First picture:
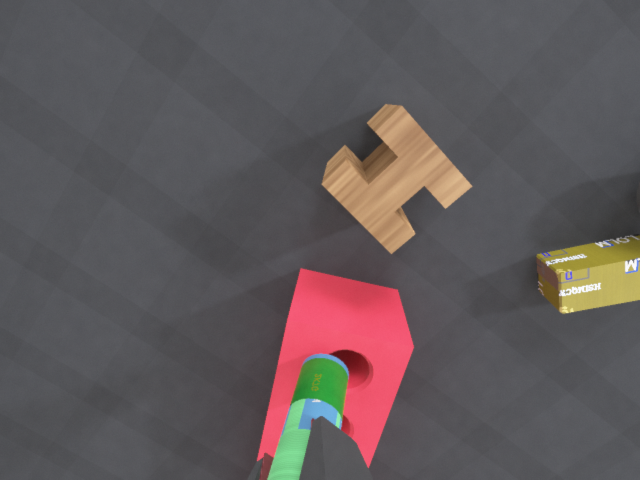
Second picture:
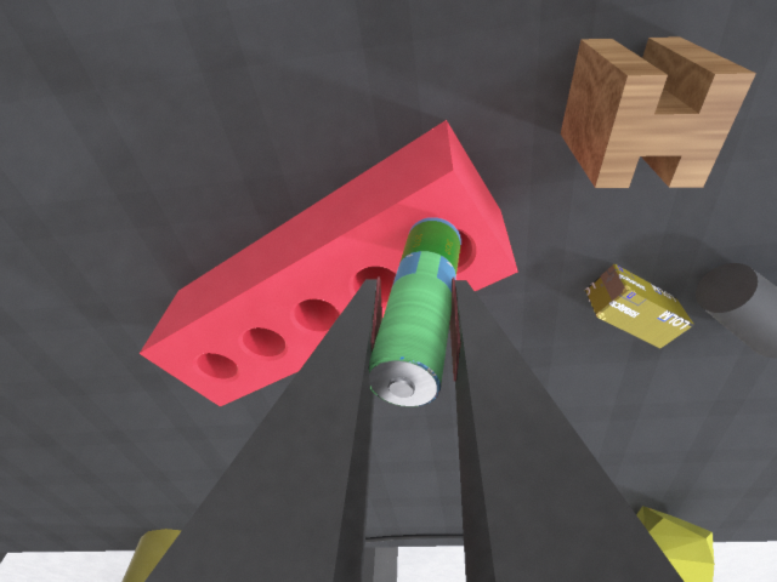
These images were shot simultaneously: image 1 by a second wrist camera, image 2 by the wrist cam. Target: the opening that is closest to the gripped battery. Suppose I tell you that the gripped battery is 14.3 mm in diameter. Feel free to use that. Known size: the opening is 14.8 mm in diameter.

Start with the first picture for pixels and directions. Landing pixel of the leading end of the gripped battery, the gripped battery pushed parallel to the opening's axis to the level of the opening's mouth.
[325, 368]
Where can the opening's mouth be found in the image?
[345, 372]
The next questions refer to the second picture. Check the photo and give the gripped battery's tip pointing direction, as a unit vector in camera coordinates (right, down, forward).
[0.19, -0.62, 0.76]
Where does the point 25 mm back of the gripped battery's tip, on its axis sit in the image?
[421, 298]
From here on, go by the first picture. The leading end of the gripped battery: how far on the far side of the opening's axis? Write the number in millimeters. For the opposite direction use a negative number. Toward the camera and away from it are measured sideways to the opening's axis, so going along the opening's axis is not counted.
-1.1
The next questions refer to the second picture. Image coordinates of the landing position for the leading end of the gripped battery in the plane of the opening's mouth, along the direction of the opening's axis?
[434, 237]
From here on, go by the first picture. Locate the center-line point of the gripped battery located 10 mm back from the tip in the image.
[319, 398]
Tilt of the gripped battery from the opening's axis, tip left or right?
right
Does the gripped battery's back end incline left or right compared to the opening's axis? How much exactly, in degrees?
7° left
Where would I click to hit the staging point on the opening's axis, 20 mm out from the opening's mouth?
[345, 427]
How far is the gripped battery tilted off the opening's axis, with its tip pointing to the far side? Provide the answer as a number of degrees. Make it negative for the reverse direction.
-5
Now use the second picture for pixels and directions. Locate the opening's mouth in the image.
[446, 252]
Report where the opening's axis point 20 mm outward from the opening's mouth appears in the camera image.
[450, 300]
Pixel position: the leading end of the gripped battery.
[434, 239]
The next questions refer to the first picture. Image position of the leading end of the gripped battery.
[325, 371]
